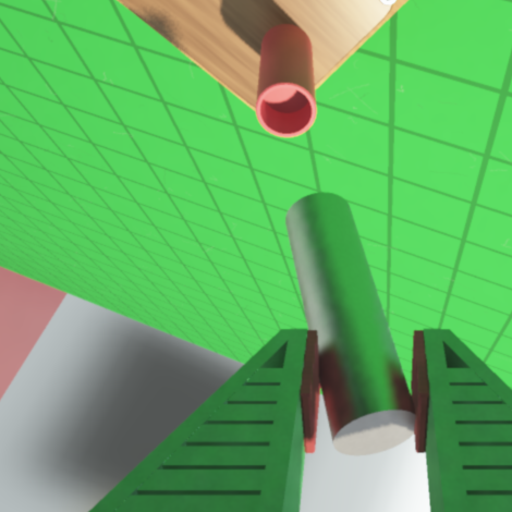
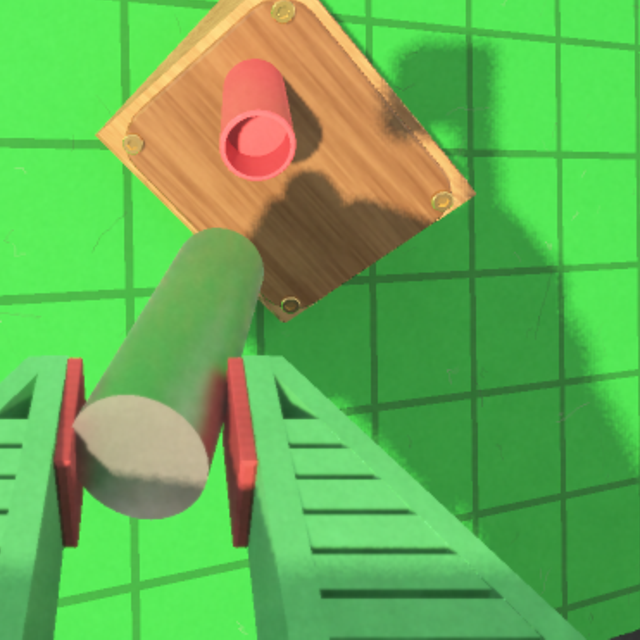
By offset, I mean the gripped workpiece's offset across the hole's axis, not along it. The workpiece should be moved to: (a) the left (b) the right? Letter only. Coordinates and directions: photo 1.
a
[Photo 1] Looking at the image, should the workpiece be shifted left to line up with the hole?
Yes
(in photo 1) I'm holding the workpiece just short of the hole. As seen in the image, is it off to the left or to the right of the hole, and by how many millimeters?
To the right, 7.3 mm
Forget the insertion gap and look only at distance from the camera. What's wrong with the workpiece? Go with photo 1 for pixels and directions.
Too close to the camera.
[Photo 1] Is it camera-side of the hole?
Yes.
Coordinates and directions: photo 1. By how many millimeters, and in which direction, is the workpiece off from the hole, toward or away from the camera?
1.9 mm toward the camera
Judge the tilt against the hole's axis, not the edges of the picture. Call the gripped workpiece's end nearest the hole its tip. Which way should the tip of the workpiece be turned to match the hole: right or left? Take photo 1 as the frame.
Right
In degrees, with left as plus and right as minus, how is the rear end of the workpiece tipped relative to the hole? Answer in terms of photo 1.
-9°
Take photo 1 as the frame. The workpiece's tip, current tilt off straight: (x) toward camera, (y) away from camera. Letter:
x
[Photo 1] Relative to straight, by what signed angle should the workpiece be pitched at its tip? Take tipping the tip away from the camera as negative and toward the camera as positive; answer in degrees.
-8°
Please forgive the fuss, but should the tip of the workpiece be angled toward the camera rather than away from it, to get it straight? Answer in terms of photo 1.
No
